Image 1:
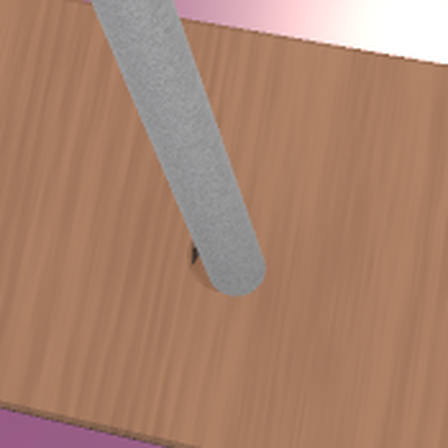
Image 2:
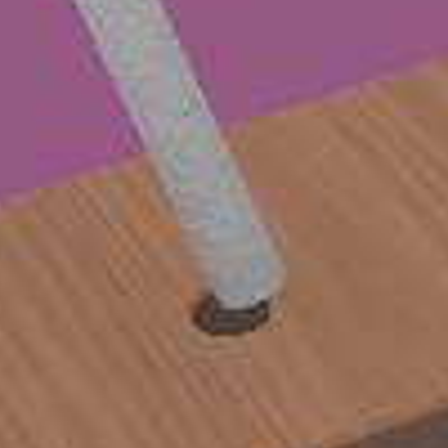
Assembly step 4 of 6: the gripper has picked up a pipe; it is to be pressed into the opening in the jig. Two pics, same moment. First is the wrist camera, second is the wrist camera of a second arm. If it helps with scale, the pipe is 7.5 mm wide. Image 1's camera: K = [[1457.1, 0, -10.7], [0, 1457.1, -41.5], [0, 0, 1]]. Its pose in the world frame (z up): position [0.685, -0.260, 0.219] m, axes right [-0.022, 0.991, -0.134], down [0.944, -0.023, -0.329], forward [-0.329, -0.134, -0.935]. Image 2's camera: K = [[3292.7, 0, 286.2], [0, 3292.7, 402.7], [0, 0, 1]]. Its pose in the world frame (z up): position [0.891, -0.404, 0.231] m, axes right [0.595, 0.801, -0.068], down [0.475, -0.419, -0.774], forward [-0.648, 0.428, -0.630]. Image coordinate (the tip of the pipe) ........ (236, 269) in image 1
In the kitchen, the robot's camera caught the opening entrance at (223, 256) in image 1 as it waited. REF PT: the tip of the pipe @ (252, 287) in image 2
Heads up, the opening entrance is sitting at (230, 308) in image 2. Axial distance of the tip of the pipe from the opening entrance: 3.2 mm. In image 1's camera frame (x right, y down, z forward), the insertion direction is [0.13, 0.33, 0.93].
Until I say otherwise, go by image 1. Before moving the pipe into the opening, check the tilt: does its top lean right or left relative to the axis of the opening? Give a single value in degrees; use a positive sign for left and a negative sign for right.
10
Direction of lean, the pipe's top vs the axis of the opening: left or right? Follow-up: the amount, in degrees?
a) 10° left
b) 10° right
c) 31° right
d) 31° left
a
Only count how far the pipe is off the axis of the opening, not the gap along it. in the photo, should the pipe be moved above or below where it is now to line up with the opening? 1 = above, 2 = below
1
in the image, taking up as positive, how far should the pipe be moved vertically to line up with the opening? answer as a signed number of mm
+2.1 mm
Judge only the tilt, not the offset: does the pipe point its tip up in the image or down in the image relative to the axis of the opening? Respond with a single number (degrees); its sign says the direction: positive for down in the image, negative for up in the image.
17
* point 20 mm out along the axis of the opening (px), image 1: (225, 233)
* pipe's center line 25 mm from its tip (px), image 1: (202, 179)
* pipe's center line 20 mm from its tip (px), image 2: (177, 127)
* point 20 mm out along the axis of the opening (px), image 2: (214, 152)
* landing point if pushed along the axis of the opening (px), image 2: (254, 311)
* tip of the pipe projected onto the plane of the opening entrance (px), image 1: (236, 272)
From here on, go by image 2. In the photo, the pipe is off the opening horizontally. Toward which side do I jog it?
The left side
